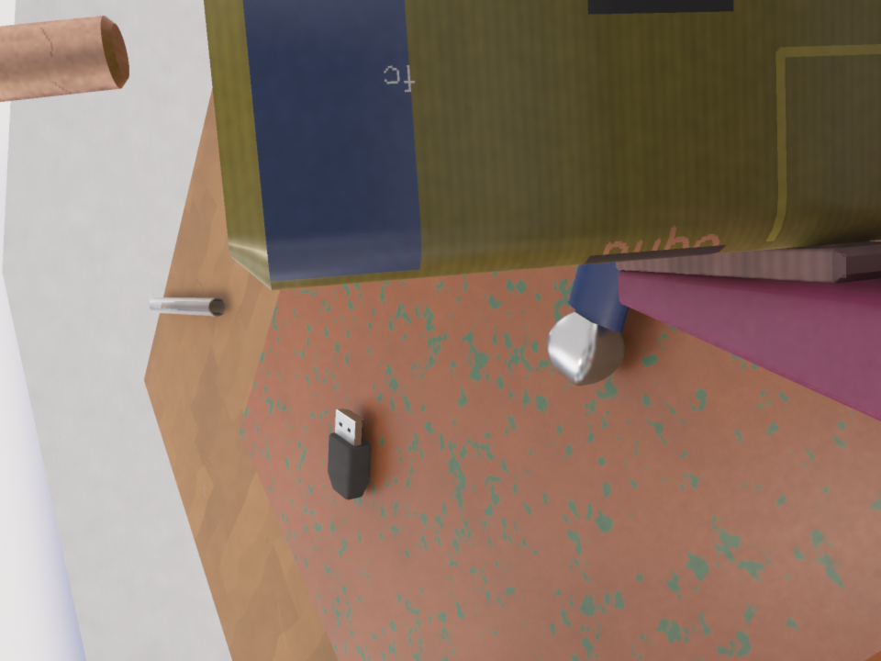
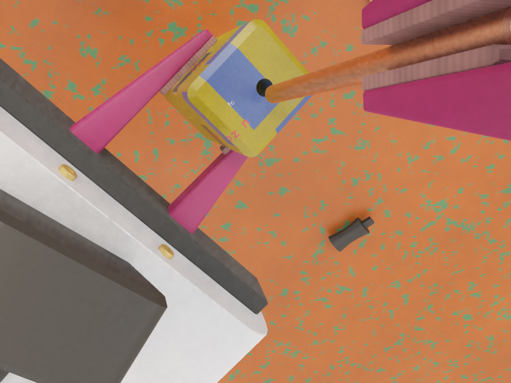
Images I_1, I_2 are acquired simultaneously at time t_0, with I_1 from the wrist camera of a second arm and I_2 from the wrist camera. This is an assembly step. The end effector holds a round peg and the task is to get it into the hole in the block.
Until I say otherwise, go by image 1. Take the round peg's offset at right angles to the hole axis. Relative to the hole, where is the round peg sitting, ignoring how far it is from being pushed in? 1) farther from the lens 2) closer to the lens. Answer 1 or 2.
2
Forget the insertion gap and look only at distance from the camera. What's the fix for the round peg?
Move it away from the camera.
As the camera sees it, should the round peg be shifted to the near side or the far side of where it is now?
the far side
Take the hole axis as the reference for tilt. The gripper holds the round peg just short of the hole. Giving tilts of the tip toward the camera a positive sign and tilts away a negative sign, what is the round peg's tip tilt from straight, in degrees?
+3.4°
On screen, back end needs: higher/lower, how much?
Higher, 4.4°
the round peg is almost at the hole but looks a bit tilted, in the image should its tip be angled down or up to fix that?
its tip should be angled down.
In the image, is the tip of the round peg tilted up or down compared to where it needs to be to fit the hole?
up
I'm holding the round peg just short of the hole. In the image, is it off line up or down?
up
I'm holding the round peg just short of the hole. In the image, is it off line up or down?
up
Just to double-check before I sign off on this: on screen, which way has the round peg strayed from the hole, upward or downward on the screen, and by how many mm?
Upward, 1.3 mm
